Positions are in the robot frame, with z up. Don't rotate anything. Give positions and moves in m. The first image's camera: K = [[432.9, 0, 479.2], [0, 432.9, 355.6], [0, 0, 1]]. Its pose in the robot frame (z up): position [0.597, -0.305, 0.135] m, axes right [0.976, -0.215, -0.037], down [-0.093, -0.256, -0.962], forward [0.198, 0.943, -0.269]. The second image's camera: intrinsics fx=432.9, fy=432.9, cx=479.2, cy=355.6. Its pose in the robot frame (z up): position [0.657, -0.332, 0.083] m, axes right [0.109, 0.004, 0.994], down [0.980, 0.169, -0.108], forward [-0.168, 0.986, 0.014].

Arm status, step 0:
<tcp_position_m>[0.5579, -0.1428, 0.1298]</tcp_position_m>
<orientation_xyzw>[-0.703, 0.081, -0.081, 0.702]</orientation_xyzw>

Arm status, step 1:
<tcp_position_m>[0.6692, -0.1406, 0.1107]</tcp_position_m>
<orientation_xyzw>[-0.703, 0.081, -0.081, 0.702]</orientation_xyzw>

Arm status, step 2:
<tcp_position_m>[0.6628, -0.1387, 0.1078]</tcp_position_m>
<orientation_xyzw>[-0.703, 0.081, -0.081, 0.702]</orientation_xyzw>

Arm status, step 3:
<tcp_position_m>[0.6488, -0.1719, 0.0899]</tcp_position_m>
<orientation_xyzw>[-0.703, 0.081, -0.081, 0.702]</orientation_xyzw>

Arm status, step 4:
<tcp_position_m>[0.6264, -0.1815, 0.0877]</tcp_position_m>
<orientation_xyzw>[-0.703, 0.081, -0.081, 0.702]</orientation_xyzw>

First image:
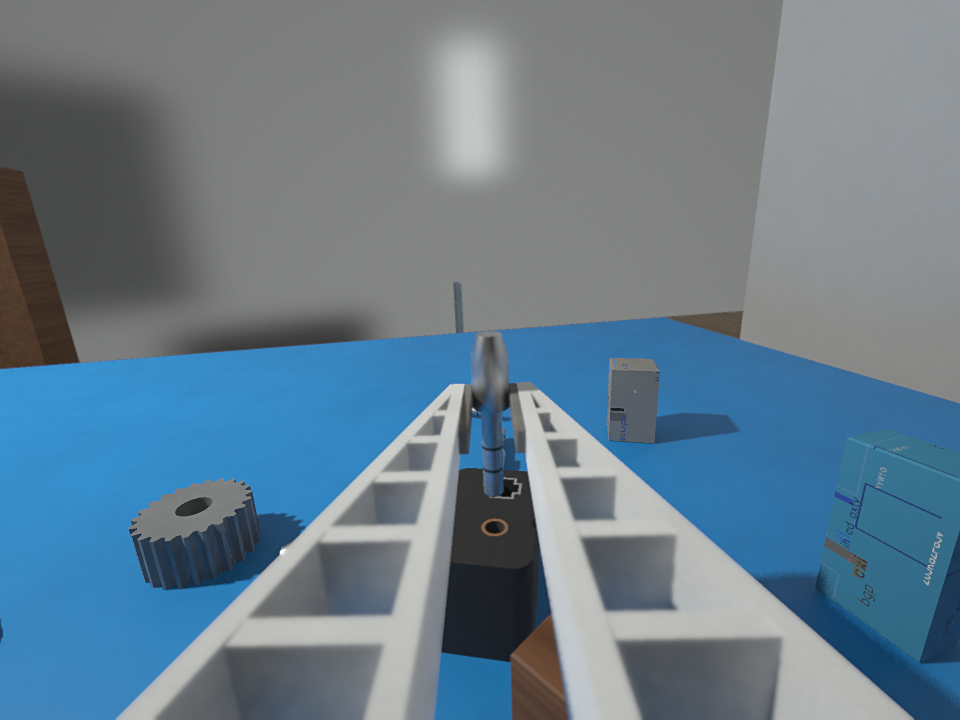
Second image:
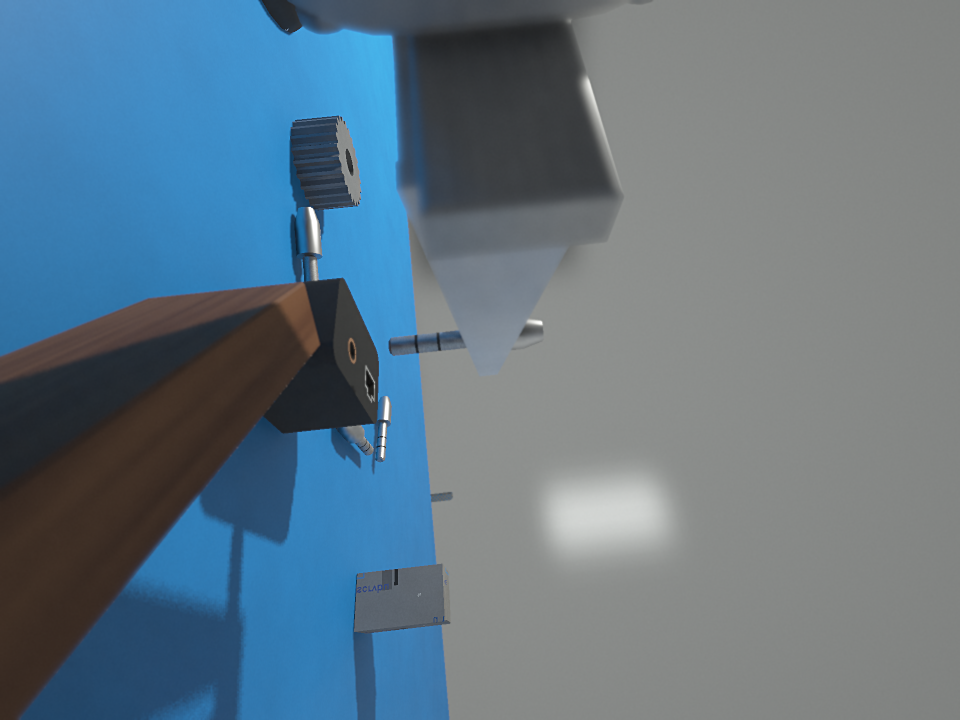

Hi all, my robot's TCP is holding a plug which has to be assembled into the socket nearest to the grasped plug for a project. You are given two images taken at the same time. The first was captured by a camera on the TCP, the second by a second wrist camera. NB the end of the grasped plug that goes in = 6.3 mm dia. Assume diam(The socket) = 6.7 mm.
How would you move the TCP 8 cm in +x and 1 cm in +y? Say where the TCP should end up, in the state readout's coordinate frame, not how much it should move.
[0.7064, -0.1715, 0.0877]
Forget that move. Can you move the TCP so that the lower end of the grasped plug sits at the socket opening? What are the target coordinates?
[0.6263, -0.1815, 0.0748]
